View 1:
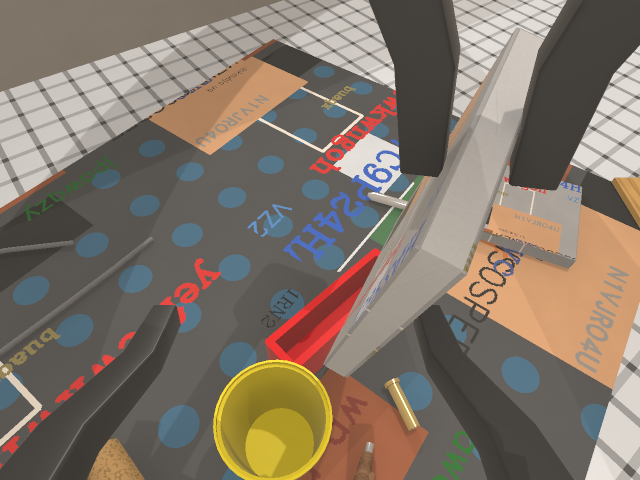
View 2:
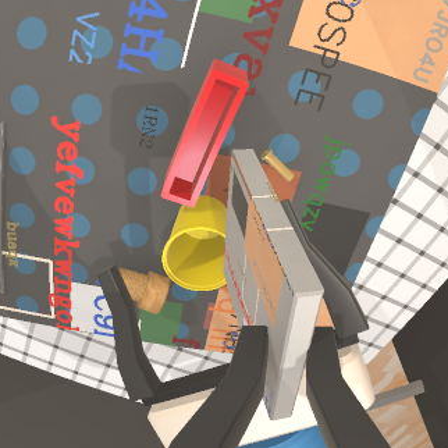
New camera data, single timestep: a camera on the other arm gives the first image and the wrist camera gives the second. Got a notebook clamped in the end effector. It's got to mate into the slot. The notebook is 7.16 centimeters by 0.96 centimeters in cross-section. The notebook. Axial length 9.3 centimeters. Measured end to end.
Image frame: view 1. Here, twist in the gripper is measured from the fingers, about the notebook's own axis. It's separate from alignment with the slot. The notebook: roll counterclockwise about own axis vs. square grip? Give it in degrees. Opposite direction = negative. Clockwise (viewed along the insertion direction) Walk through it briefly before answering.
Across its leading end, its midline runs from (365, 285) to (383, 295)
Square in the fingers, that would run from (364, 286) to (384, 293)
So it's rolled about 10° clockwise
Answer: -10
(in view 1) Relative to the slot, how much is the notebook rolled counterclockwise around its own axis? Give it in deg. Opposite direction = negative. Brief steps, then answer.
Across its leading end, its midline runs from (365, 285) to (383, 295)
Matched to the slot, that would run from (367, 282) to (382, 297)
So it's rolled about 19° counterclockwise
Answer: 19
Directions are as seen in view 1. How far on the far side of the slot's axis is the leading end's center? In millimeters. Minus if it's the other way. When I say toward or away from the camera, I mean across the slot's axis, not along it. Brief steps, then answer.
View 1: leading end at (374, 290), slot at (338, 303)
View 2: leading end at (235, 214), slot at (201, 142)
Let g be the gap along the axis, d the offset away from view 1's camera, and s the offset to the right in view 1
s ≈ 14.9 mm
In view 1 it looks 7.1 mm out along the axis: 0.48 g + 0.88 d - 0.06 s = 7.1
In view 2 it looks 32.6 mm out along the axis: 0.37 g - 0.88 d - 0.31 s = 32.6
Solving: g = 53.2 mm, d = -19.9 mm
Answer: -19.9
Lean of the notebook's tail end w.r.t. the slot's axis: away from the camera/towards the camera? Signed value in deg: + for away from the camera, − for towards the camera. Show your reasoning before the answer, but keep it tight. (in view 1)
Leading end at (374, 290)
50 mm back along its center line: (420, 228)
If it were straight, that would be at (395, 206)
The difference has a component of 15.2 px towards the camera
At about 2.54 px/mm, that's 15.2 / 2.54 = 6.0 mm
Its tail end leans asin(6.0 / 50) = 7° that way, so its leading end points away from the camera
Answer: -7
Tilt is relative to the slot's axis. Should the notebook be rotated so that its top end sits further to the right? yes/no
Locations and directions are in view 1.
no
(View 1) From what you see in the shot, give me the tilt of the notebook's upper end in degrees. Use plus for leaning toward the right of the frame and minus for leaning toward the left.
9°
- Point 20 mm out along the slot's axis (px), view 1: (340, 284)
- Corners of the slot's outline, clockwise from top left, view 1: (274, 341), (376, 255), (394, 270), (293, 361)
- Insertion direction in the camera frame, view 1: [-0.02, 0.60, 0.80]
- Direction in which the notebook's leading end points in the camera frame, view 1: [-0.16, 0.47, 0.87]
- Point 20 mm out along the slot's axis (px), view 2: (199, 156)
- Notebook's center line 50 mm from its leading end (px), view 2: (261, 283)
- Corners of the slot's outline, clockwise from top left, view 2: (216, 78), (239, 87), (189, 200), (168, 193)
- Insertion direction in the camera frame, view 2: [-0.16, -0.58, 0.80]
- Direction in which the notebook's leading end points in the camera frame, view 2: [-0.33, -0.63, 0.70]
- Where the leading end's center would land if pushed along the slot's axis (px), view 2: (233, 168)
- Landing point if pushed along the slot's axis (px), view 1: (360, 344)
